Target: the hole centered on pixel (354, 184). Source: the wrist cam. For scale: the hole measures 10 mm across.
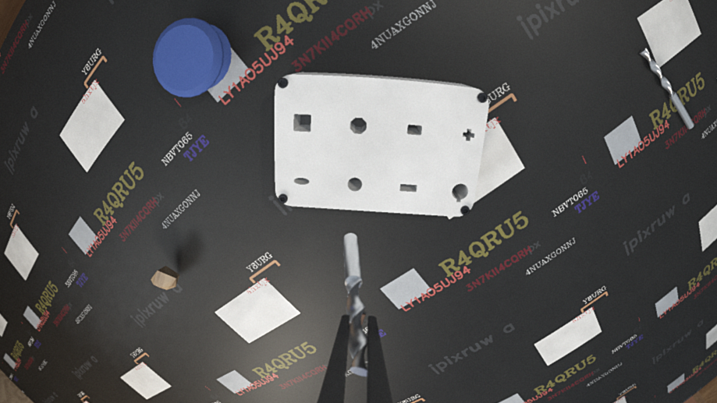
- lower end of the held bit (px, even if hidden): [350, 238]
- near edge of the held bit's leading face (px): [351, 233]
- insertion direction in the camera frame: [0.02, -0.39, 0.92]
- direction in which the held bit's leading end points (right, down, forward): [-0.06, -0.39, 0.92]
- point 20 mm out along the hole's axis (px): [353, 195]
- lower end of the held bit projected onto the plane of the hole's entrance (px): [354, 203]

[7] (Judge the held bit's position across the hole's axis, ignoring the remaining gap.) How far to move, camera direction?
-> 14 mm toward the camera.

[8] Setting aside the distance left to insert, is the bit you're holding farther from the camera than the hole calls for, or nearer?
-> Farther
